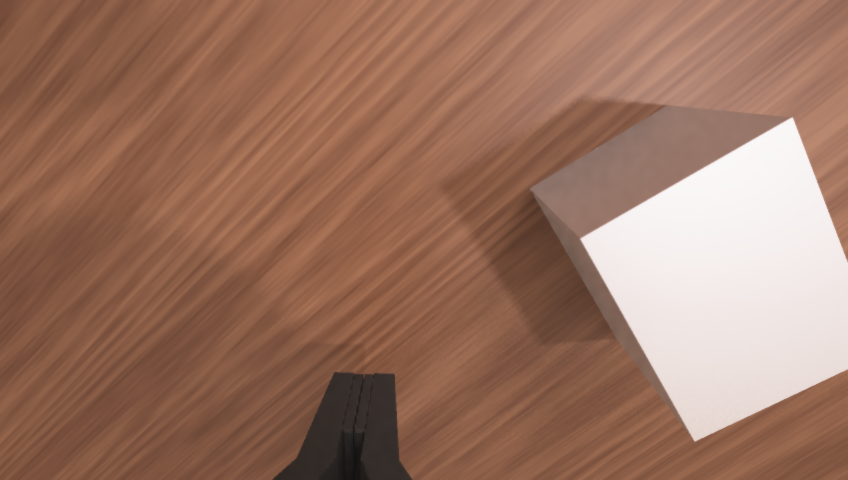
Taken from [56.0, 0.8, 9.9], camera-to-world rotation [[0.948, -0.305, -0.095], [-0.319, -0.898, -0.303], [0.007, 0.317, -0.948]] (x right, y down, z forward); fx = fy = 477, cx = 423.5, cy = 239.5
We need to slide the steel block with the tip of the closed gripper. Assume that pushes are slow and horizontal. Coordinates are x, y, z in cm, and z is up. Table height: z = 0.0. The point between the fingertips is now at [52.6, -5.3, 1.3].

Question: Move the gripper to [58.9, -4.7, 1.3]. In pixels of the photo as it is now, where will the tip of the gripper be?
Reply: [644, 308]

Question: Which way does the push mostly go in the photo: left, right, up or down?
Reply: right

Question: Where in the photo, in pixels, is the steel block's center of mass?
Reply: [680, 258]

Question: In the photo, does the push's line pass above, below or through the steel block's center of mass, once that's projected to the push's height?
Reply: Below it

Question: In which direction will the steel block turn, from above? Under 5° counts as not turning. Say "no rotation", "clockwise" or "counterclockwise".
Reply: counterclockwise
